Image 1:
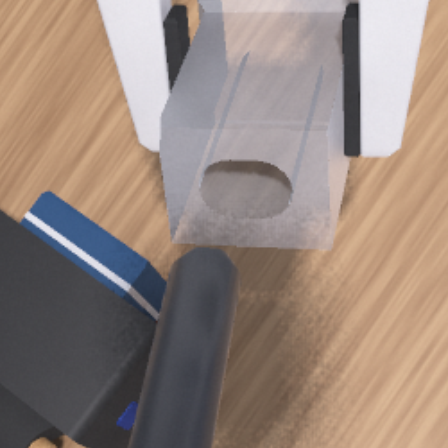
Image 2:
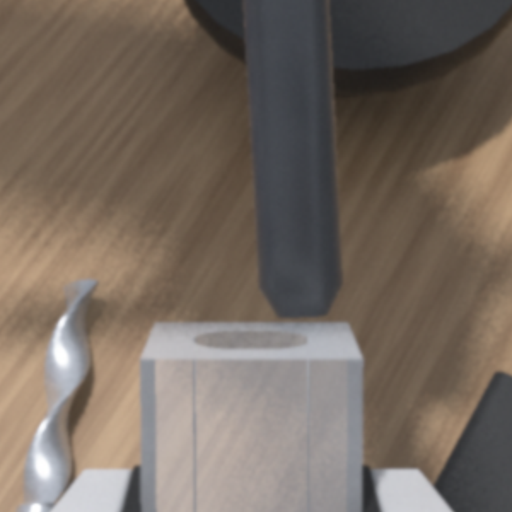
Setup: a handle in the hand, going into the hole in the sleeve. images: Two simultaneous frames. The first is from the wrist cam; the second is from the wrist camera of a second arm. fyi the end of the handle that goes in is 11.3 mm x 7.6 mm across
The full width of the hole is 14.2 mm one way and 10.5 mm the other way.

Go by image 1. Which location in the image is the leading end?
(208, 258)
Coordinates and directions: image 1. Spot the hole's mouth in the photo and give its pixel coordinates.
(245, 189)
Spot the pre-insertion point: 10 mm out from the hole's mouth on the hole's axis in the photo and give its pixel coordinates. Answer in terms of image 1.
(233, 229)
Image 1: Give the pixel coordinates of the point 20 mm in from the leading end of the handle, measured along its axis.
(190, 349)
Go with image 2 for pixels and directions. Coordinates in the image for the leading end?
(302, 315)
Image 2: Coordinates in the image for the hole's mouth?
(251, 339)
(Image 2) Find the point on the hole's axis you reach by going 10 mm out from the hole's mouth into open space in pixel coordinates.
(251, 257)
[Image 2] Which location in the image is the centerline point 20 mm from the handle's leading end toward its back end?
(294, 164)
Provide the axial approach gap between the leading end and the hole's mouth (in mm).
0.4
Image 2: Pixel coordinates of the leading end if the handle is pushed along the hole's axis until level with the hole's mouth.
(302, 318)
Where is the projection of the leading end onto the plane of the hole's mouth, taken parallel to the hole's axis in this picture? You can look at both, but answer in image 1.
(209, 256)
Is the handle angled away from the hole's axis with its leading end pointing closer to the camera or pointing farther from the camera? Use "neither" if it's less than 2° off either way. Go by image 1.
closer
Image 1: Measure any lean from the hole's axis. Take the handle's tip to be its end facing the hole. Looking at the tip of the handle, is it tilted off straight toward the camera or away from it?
Toward
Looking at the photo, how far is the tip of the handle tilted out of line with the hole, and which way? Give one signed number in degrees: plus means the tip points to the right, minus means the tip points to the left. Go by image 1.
-4.2°
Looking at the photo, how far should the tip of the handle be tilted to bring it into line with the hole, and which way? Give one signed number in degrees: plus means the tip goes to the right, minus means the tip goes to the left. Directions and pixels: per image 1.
4.2°
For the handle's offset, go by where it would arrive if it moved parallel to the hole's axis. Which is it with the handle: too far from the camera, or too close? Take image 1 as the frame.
Too far from the camera, 14.5 mm.
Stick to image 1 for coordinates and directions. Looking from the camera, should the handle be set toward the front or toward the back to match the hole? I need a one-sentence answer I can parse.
It should be set toward the front.
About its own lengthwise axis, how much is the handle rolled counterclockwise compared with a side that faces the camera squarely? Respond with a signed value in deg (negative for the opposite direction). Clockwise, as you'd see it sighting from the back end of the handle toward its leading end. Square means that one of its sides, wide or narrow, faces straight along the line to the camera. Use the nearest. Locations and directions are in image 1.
7.7
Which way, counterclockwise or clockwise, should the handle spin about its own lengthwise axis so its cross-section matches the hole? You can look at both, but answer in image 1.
counterclockwise
